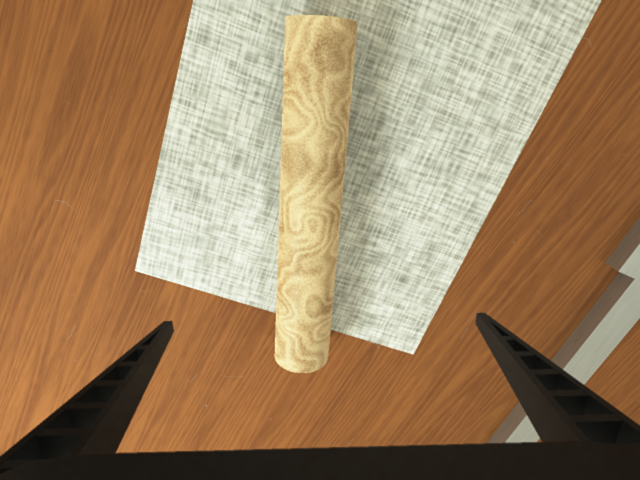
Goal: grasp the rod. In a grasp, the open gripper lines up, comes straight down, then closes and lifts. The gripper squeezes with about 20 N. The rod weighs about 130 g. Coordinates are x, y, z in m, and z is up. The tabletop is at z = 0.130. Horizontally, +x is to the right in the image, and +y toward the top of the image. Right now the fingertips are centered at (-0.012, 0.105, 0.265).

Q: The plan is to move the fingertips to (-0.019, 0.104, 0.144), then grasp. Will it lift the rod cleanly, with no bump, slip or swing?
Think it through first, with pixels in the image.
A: Open fingertips: (226, 214) and (391, 210)
Their height above the table: 0.014 m
Way in: clear.
The fingers overlap it by 0.022 m from their tips.
Width at the pads: 0.036 m
Once gripped, the pads press on it about 5° from head-on.
Weight: about 130 g
Center of mass: (310, 213), 0.002 m horizontally from the middle of where it's gripped
The pads can hold that.
Answer: Yes.

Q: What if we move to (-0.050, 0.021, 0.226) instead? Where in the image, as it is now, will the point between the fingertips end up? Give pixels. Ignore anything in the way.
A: (243, 425)

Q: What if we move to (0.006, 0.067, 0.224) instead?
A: (361, 342)

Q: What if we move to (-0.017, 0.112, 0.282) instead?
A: (308, 333)

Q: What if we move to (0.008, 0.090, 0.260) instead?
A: (379, 349)
